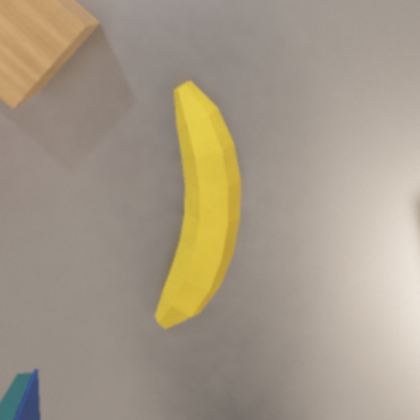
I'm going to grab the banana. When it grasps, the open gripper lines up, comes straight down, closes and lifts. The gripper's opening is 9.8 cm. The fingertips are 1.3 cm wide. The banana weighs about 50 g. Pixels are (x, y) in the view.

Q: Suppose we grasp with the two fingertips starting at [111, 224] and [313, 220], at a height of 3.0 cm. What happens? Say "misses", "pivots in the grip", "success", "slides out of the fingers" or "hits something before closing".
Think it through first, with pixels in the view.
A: Way in: clear.
Between the pads: nothing. They close 0.5 cm short of it.
Answer: misses
